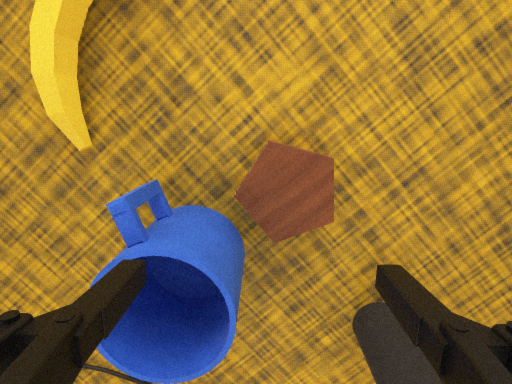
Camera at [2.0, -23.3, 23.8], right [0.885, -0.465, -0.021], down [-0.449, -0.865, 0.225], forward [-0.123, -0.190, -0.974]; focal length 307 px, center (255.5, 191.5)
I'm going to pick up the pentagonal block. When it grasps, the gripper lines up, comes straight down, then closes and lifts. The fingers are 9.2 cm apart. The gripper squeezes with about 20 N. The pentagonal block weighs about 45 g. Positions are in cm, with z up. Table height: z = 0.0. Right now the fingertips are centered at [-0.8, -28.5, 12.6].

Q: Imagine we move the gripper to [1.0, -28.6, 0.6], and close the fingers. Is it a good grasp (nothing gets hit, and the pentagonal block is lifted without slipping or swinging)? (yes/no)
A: yes

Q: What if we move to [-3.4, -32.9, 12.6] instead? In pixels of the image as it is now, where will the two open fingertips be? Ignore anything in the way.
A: [150, 376] and [360, 382]

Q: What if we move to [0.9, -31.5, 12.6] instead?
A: [218, 312] and [443, 317]

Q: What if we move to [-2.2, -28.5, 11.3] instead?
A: [131, 270] and [337, 274]

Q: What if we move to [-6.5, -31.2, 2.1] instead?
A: [153, 265] and [271, 267]
